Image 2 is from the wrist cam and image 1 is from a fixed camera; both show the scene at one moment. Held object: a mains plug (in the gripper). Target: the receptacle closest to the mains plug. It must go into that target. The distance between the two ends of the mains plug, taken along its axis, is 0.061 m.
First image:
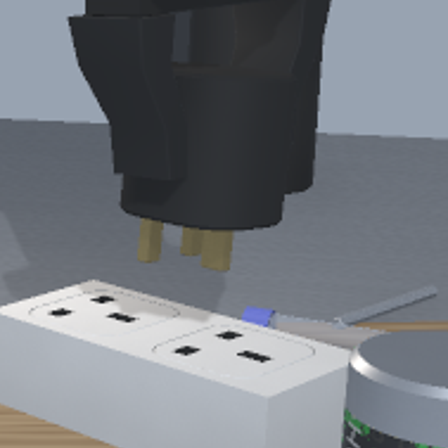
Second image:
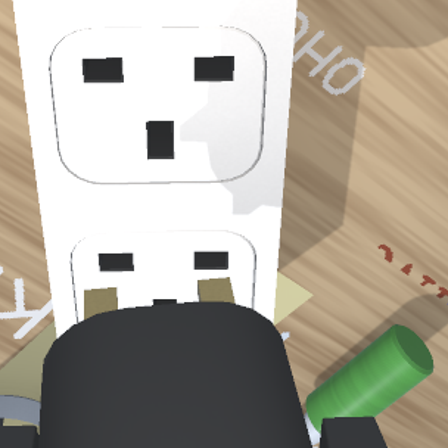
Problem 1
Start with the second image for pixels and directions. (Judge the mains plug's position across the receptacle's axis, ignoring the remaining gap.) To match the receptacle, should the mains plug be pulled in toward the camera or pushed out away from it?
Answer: Pushed out
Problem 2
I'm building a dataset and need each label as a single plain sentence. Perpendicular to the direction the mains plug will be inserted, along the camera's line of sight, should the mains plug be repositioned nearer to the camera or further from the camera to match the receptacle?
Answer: It should be repositioned further from the camera.
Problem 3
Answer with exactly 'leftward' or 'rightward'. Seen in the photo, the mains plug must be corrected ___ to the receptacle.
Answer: rightward
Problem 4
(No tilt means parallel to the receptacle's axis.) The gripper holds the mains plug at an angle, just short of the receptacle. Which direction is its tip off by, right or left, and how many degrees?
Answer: Left, 5 degrees
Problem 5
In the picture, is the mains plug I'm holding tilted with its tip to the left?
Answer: Yes
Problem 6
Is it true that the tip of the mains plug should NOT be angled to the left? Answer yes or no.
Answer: yes
